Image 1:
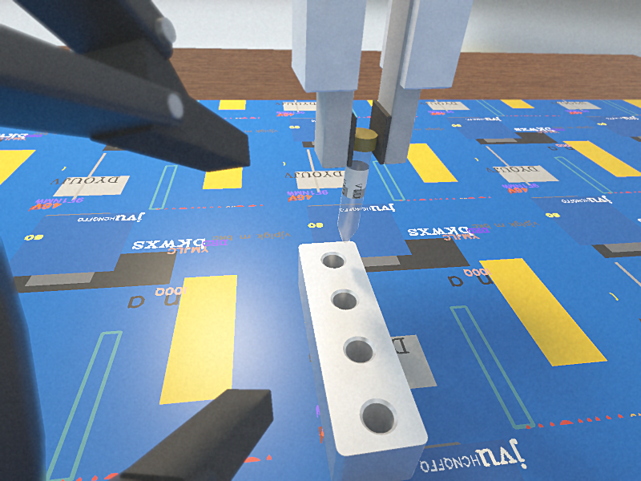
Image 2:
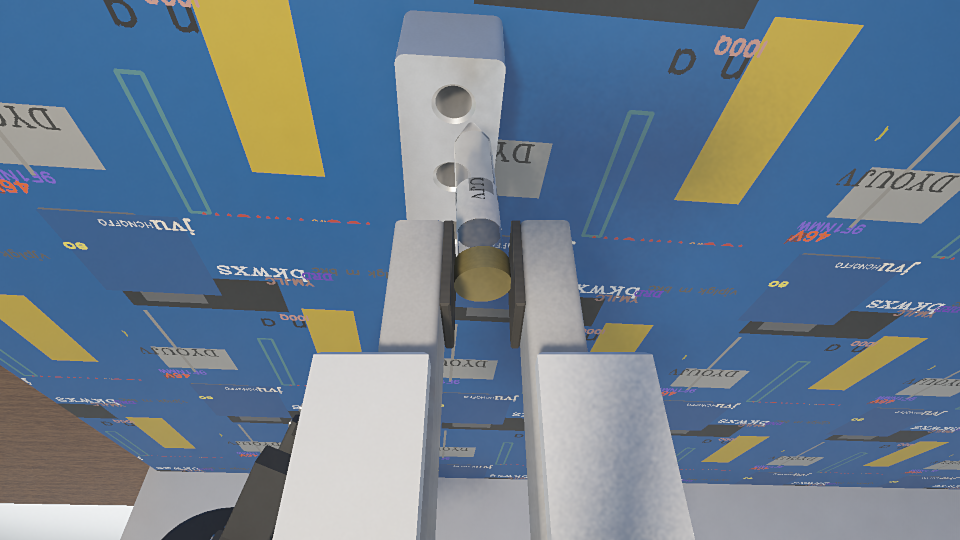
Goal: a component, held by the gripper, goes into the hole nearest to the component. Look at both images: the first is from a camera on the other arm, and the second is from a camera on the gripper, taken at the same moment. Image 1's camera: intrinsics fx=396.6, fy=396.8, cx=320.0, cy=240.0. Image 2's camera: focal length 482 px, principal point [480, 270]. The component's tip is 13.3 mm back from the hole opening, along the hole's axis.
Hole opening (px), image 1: [333, 259]
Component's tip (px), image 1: [345, 241]
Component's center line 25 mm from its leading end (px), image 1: [350, 206]
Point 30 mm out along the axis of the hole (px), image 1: [336, 220]
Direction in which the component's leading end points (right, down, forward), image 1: [-0.09, 0.80, 0.59]
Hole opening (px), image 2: [453, 104]
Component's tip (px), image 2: [471, 126]
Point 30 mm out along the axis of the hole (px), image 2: [450, 157]
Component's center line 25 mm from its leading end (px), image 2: [474, 173]
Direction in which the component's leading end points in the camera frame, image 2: [-0.06, -0.78, 0.62]
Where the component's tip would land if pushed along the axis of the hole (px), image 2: [471, 104]
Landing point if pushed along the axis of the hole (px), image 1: [343, 258]
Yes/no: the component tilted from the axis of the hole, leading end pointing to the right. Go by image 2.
No
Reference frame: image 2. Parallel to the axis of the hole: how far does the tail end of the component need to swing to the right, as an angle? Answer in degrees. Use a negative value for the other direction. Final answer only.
-3
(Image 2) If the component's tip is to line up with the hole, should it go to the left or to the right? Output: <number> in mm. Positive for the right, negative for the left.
-6.5
